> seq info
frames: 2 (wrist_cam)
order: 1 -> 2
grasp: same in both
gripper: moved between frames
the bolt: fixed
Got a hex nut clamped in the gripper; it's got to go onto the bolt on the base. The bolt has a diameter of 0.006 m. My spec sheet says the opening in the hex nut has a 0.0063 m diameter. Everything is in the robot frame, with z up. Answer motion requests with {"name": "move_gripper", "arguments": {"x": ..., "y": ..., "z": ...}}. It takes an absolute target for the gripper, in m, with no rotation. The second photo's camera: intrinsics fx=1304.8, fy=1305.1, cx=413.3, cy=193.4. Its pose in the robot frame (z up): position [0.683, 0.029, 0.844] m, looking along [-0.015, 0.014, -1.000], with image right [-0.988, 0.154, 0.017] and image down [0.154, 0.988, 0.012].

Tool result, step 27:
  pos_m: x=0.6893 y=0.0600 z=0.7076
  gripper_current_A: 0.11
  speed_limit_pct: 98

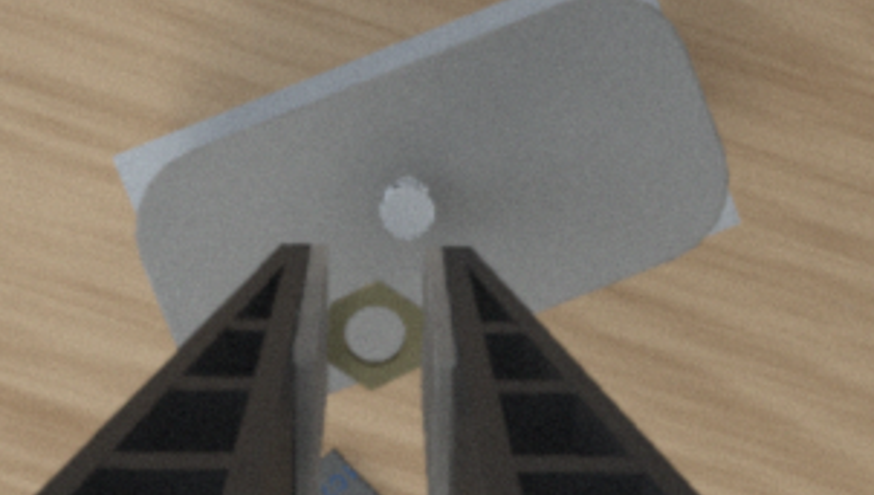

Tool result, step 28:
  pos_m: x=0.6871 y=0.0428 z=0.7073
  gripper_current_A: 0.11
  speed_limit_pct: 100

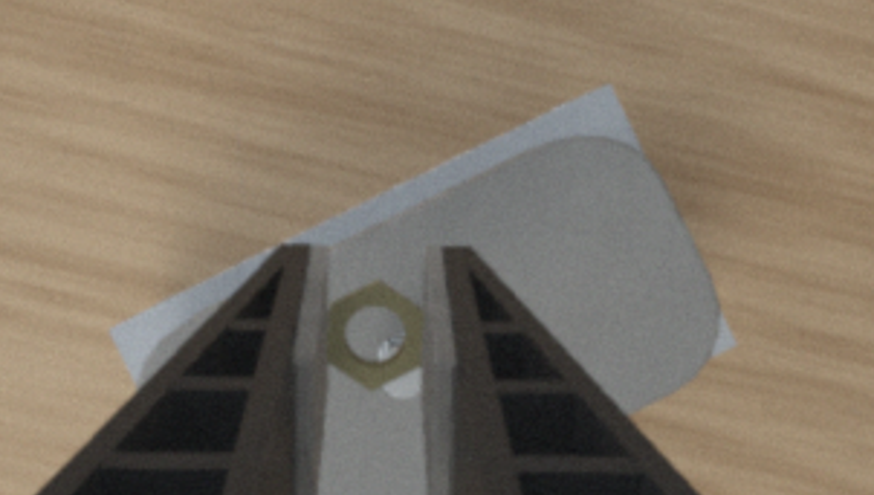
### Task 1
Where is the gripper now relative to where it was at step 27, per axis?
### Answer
x=-0.0022 y=-0.0172 z=-0.0003
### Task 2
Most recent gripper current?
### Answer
0.11 A
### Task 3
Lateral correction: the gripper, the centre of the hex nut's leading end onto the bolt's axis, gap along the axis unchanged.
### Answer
{"name": "move_gripper", "arguments": {"x": 0.6848, "y": 0.0485, "z": 0.7073}}
